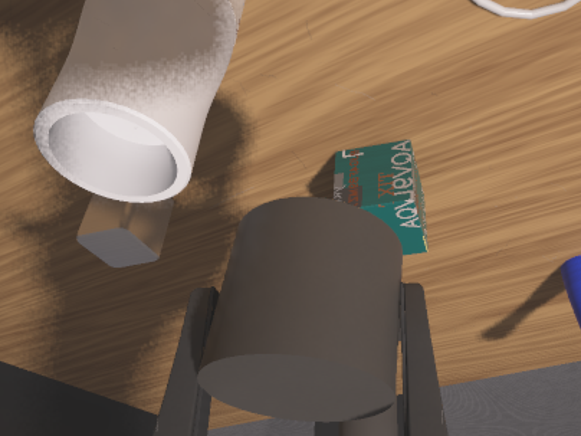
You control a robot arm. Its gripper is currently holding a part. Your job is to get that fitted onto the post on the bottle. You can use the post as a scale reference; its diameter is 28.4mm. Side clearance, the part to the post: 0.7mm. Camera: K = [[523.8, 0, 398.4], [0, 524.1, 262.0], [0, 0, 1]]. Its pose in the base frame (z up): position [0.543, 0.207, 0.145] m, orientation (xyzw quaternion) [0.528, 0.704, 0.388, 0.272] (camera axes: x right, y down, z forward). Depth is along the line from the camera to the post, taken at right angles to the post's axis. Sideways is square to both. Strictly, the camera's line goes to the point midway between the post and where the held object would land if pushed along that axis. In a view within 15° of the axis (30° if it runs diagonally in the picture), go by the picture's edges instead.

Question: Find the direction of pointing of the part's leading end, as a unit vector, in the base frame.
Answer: [-0.03, 0.07, -1.00]
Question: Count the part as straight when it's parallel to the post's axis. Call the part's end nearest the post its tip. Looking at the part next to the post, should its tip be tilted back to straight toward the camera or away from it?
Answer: Its tip should be tilted back away from the camera.
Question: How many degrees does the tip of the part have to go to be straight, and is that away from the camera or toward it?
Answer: 1.8°, away from the camera
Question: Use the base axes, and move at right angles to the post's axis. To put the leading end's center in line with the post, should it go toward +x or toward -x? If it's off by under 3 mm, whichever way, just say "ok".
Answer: ok
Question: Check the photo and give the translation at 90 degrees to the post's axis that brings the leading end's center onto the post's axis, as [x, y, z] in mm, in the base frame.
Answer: [-1.0, -42.2, 0.0]
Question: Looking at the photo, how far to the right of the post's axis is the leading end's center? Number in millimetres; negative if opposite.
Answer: 42.1
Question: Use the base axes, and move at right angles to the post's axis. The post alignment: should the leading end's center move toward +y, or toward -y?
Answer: -y
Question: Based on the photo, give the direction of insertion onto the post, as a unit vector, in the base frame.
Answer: [0.00, 0.00, -1.00]
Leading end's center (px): (320, 249)
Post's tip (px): (115, 158)
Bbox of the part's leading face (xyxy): [236, 195, 402, 290]
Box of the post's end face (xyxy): [35, 103, 187, 202]
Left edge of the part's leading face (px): (237, 227)
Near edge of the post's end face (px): (113, 107)
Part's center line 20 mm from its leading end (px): (306, 337)
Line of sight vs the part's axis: 56.3°
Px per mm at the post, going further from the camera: 3.4
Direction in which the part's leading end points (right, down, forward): [0.05, -0.84, 0.55]
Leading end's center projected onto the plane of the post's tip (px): (324, 198)
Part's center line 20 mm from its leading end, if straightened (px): (314, 337)
